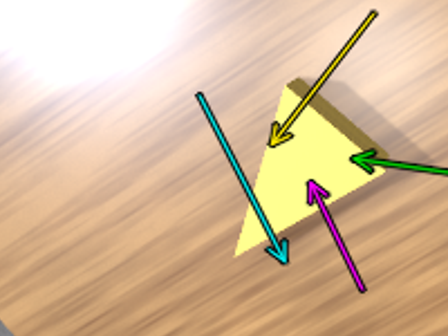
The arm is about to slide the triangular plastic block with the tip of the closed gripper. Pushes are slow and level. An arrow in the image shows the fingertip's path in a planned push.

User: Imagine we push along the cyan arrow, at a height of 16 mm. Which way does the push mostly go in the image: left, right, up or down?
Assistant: down

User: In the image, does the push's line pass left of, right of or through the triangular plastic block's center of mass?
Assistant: Left of it

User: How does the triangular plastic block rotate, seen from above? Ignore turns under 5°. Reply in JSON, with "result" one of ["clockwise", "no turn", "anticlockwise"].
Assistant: {"result": "anticlockwise"}
